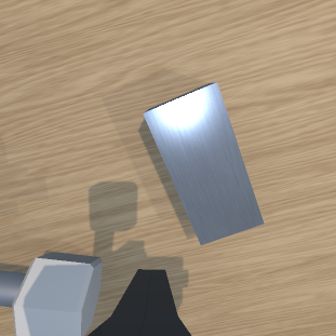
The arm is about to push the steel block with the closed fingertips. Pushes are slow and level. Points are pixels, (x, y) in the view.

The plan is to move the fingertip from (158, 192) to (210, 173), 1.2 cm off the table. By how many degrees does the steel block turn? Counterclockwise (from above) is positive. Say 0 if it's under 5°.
16
